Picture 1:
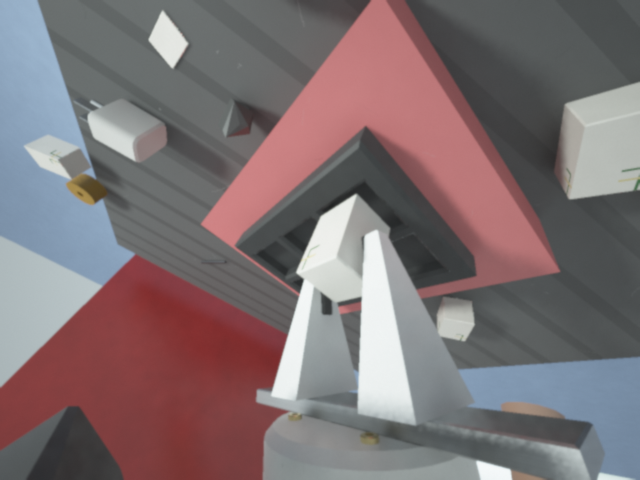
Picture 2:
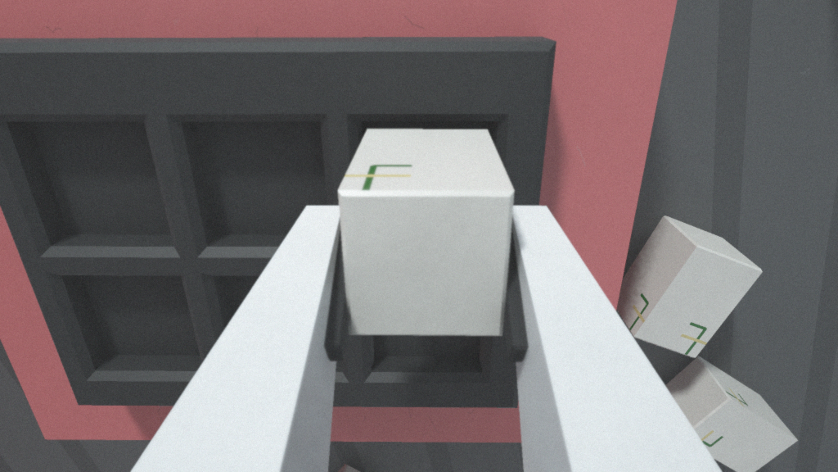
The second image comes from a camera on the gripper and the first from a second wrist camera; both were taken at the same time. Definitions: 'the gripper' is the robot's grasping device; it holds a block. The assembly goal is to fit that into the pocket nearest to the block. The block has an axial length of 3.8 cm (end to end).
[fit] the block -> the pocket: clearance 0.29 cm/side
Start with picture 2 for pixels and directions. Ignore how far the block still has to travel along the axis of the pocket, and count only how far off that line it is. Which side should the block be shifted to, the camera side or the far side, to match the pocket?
The far side, 3 mm.

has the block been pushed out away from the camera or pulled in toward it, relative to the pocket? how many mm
pulled in toward the camera, 3 mm
